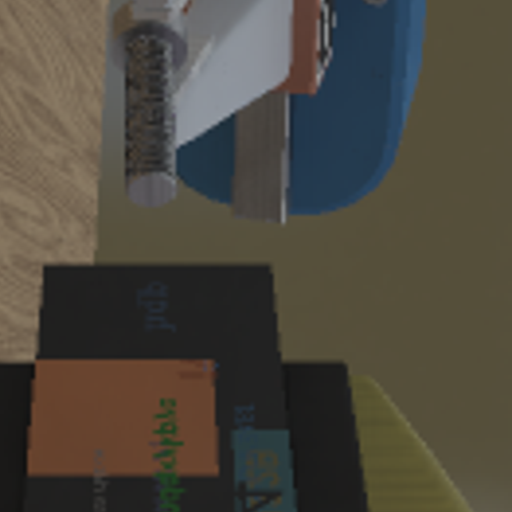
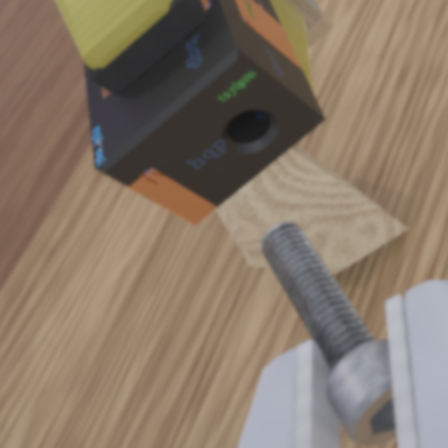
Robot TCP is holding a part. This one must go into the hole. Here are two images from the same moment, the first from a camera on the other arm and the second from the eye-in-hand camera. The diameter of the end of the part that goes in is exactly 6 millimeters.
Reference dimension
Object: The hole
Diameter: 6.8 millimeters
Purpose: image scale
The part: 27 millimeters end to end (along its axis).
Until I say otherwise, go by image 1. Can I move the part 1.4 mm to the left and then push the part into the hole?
No. Swing the part's rear end 11° further from the camera, pivoting on its tip. Then make that move, and slide it straight in.
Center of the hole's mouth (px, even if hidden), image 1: (137, 322)
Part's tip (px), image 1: (151, 191)
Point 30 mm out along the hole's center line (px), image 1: (138, 143)
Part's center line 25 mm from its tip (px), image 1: (148, 35)
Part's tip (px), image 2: (280, 238)
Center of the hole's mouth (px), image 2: (250, 131)
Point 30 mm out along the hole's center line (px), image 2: (307, 297)
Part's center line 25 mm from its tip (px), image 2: (379, 396)
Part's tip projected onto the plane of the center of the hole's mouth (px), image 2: (243, 128)
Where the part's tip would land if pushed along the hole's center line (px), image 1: (151, 324)
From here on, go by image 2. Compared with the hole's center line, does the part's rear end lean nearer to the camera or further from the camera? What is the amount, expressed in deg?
Nearer, 5°
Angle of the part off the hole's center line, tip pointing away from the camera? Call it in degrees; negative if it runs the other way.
5
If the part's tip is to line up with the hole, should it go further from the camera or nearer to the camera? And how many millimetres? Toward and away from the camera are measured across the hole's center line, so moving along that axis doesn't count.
Further, 1.1 mm
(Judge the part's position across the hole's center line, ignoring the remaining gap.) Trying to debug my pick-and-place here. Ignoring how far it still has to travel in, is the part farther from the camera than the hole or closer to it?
Closer
